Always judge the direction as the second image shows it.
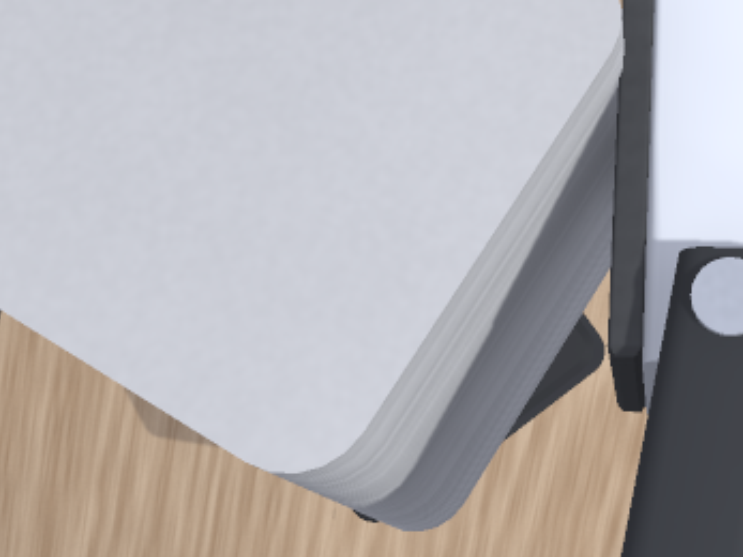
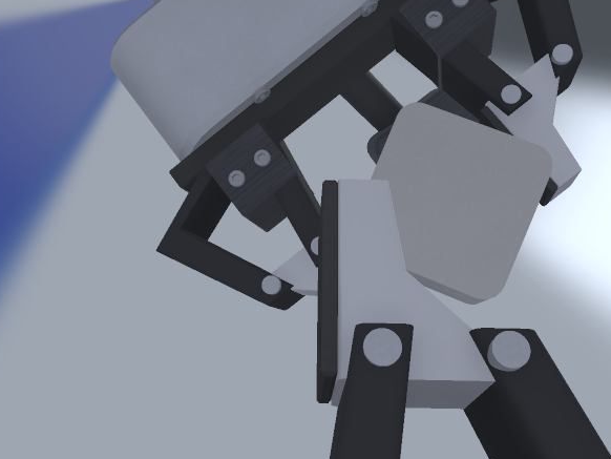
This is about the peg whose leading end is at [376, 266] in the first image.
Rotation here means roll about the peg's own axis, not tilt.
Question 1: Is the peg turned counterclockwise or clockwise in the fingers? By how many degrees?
Counterclockwise, 29.2°
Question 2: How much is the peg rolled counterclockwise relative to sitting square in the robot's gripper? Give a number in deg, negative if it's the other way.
+29.2
